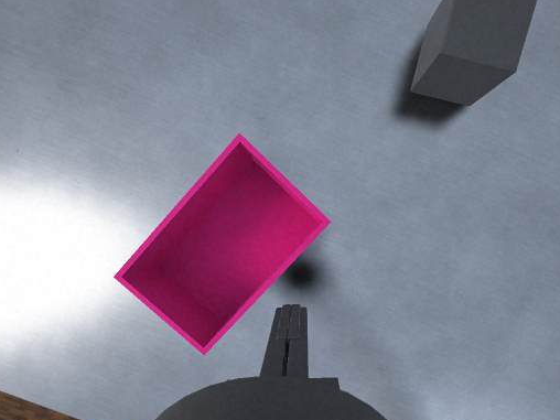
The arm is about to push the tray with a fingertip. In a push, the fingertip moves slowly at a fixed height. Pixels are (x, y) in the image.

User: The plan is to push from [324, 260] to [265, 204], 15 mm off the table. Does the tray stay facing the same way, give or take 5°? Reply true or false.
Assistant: false
